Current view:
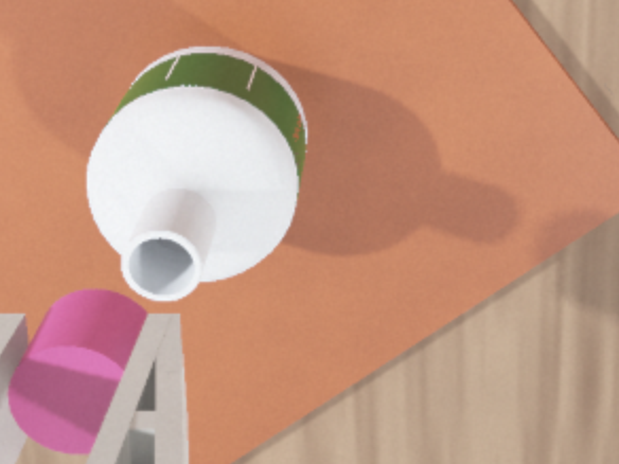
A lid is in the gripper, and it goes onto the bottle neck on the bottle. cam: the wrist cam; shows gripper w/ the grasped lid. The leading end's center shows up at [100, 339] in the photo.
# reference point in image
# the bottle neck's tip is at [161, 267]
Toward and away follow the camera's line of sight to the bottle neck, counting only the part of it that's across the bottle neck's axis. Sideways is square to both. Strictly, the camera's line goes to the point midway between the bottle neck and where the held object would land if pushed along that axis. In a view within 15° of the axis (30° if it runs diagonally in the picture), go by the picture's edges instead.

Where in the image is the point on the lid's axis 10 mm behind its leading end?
[81, 381]

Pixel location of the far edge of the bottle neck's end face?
[148, 299]

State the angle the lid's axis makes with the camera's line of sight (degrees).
38 degrees

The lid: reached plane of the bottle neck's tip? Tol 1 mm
no

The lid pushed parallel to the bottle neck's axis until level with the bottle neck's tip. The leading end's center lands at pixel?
[131, 266]

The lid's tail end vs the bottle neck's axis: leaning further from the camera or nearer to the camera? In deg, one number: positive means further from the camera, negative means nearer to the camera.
0

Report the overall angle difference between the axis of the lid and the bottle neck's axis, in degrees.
0 degrees
